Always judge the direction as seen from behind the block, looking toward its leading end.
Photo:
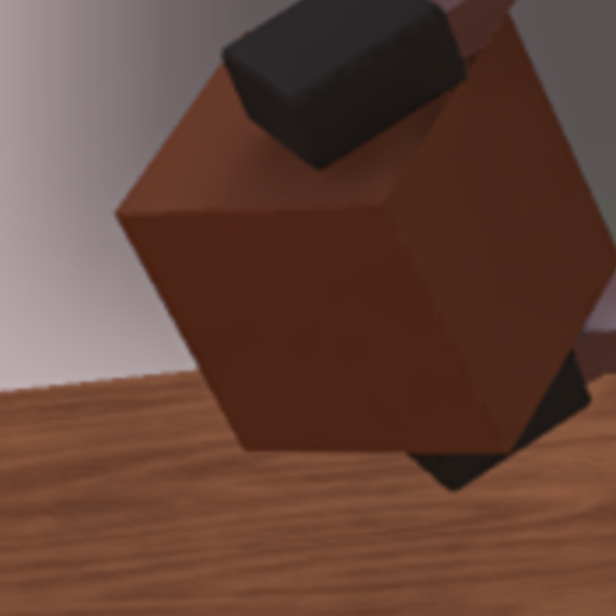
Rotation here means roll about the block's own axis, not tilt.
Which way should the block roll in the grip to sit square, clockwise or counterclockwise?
Counterclockwise
